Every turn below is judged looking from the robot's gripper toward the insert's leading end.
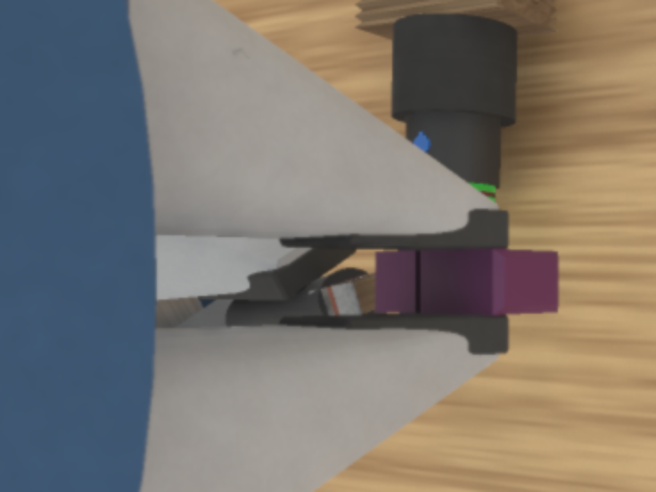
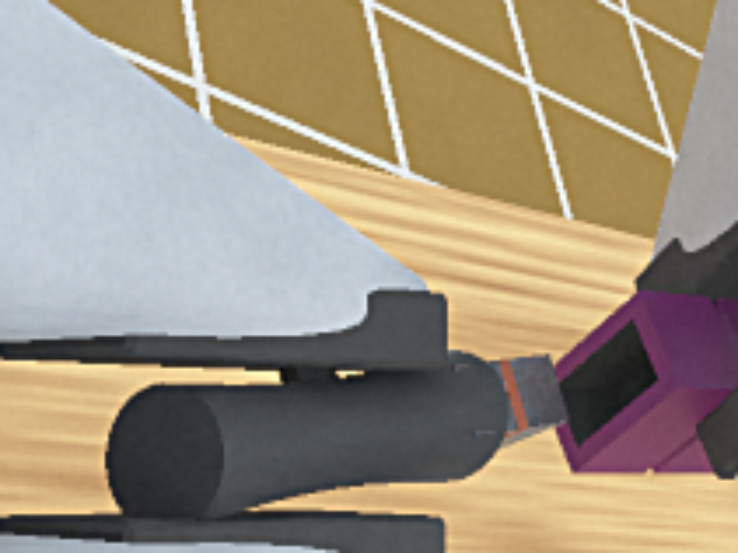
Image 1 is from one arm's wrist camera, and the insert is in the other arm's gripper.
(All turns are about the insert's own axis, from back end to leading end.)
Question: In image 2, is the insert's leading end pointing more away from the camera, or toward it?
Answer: away

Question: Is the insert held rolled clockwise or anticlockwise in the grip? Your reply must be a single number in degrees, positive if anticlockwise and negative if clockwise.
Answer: 17

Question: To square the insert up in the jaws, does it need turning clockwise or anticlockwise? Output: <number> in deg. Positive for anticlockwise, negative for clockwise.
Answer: -17
